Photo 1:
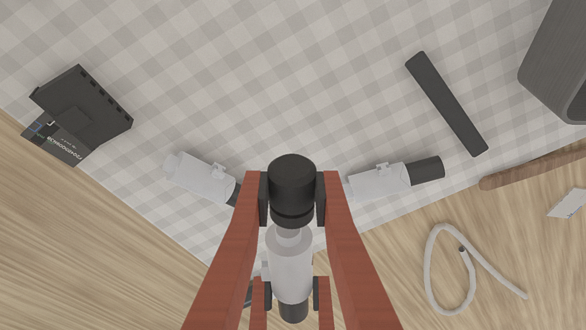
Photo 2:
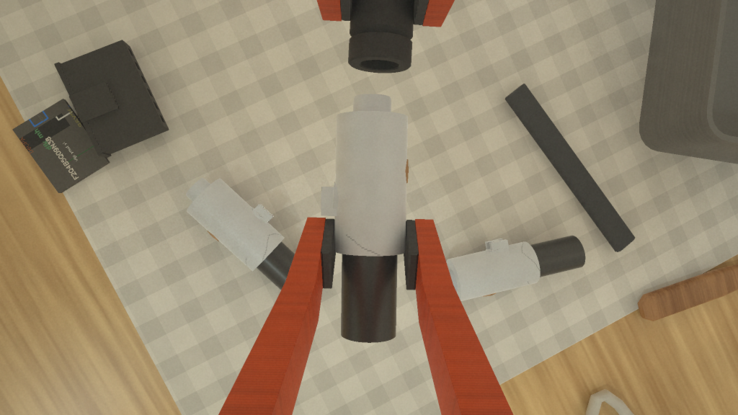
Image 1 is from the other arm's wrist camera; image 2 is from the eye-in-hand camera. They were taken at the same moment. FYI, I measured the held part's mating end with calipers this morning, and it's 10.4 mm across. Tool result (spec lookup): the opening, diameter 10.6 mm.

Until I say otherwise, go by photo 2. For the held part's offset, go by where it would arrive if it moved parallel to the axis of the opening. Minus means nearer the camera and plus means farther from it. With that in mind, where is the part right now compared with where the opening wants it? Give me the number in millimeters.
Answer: -0.8 mm
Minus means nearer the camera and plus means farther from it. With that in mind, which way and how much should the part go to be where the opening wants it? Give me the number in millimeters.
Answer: +0.8 mm
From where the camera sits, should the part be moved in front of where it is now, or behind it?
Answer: behind
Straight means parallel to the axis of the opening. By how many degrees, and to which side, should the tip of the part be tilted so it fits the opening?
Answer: 2.1° to the right
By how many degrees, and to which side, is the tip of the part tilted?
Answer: 2.1° to the left
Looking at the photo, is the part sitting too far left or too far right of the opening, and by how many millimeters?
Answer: Too far left, 1.5 mm
